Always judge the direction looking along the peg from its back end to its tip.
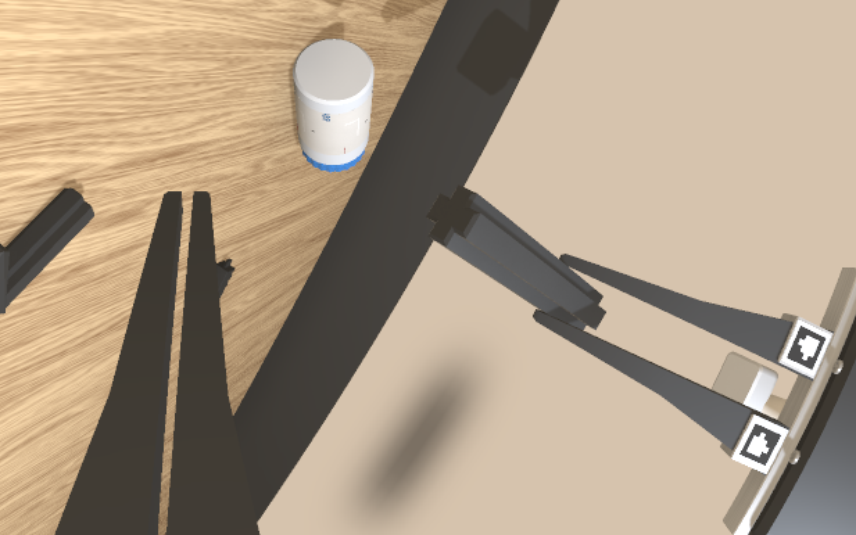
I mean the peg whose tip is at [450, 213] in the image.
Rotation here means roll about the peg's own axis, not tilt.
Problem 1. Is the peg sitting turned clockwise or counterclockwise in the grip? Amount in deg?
3 deg counterclockwise

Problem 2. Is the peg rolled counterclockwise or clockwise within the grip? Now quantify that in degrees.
3 deg counterclockwise
